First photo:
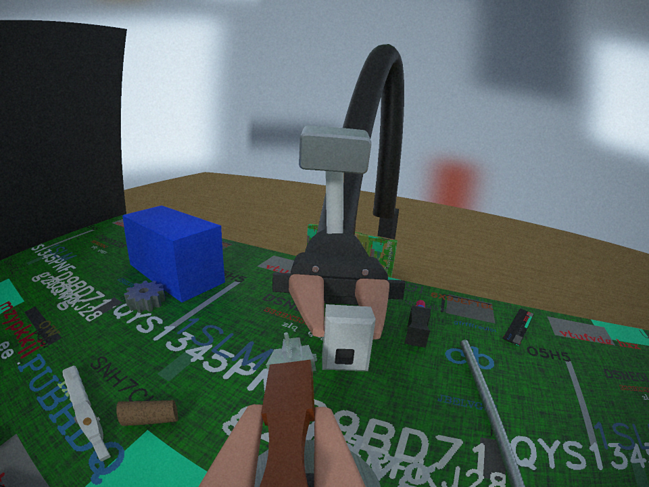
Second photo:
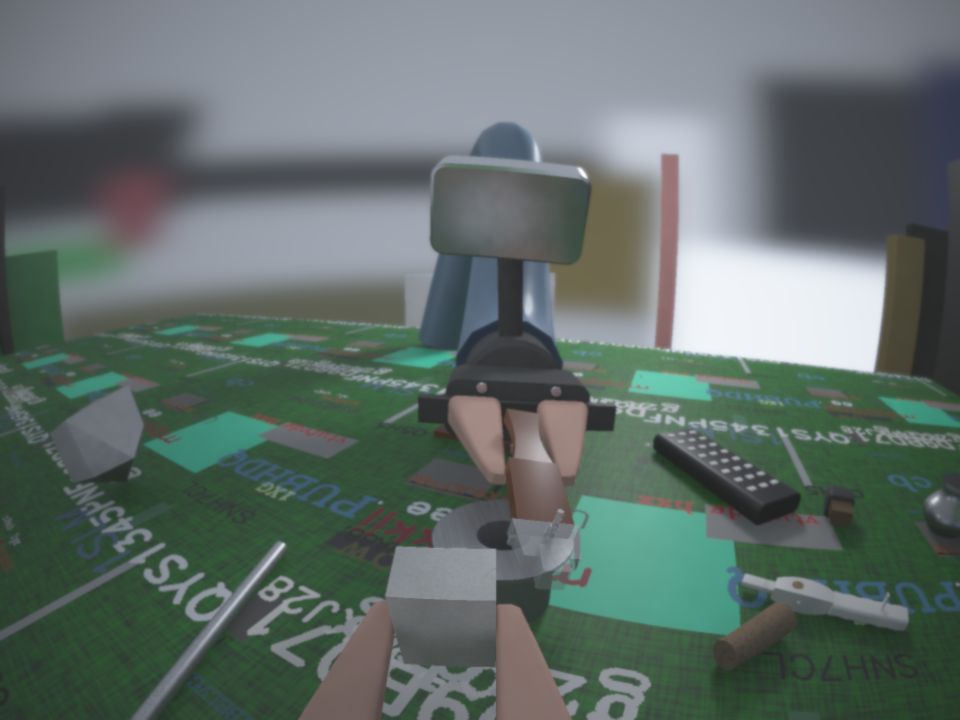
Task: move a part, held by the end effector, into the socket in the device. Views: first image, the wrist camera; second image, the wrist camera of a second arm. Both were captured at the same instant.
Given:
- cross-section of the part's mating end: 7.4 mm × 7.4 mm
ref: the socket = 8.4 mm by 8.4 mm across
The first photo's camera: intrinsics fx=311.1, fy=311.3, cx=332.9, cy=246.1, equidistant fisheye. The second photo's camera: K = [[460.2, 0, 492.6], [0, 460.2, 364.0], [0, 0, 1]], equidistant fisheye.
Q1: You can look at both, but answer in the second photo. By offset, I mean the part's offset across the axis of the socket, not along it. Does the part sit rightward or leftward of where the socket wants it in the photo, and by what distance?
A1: Rightward, 23.5 mm
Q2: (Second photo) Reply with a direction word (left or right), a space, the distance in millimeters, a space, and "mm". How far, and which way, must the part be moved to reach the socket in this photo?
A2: left 23.5 mm
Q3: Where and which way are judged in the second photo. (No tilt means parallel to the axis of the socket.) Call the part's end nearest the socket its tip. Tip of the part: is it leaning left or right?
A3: Right.
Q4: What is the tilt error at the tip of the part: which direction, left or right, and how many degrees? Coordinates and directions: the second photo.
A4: Right, 3°
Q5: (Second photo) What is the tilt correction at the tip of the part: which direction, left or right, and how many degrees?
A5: Left, 3°
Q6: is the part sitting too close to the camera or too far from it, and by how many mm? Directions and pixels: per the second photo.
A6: too close to the camera, 4.0 mm
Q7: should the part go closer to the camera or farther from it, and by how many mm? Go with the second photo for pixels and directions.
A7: farther from the camera, 4.0 mm
